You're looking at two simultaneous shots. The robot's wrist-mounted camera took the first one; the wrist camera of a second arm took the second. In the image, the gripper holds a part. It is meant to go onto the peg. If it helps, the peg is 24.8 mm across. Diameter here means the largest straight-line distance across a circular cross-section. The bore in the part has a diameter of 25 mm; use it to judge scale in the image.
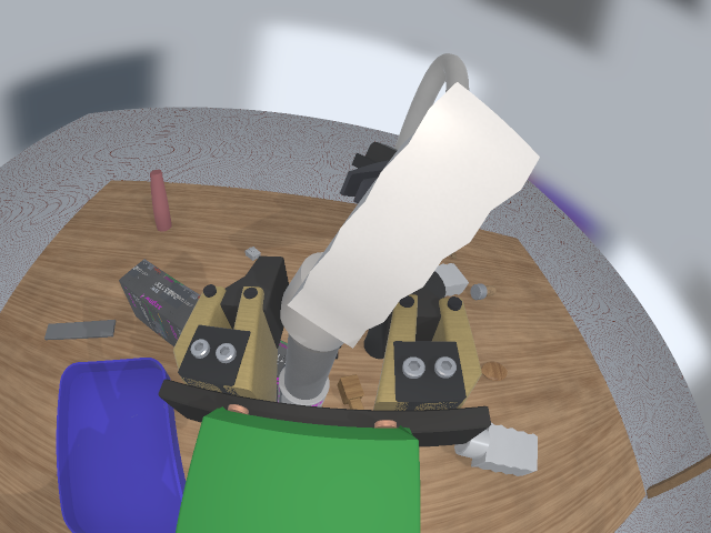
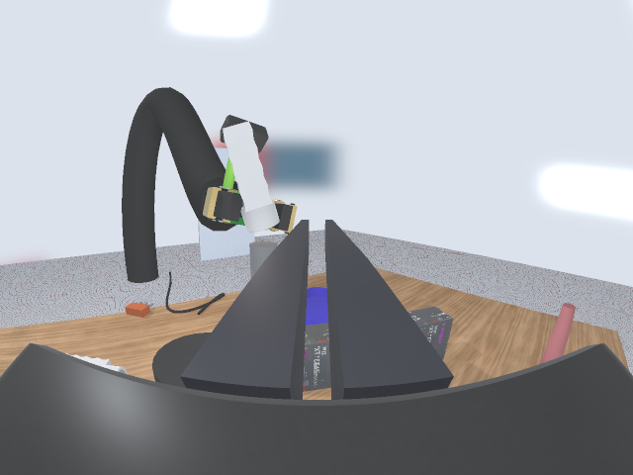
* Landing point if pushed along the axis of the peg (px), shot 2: (263, 242)
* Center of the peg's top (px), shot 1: (316, 329)
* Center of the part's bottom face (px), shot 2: (263, 225)
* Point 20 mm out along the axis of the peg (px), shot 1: (323, 300)
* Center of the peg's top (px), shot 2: (263, 243)
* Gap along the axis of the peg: 15.5 mm

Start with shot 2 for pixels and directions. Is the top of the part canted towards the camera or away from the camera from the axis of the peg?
Towards

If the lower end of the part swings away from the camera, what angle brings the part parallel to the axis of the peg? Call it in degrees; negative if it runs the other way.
-7.4
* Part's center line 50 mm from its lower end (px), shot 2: (247, 171)
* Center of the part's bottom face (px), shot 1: (315, 316)

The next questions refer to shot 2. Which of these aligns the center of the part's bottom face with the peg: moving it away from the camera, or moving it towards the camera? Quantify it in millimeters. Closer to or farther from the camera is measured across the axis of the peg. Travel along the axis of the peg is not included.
Towards, 5.5 mm

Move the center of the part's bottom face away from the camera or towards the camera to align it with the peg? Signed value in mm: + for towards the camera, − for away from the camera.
5.5

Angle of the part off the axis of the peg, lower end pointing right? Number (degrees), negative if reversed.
16.7

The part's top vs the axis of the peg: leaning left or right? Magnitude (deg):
Left, 16.7°

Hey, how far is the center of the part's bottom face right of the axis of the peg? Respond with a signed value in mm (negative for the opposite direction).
0.2

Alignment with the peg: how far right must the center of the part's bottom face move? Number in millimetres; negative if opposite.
-0.2
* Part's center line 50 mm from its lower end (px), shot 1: (392, 224)
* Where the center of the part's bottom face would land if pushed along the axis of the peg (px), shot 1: (310, 337)
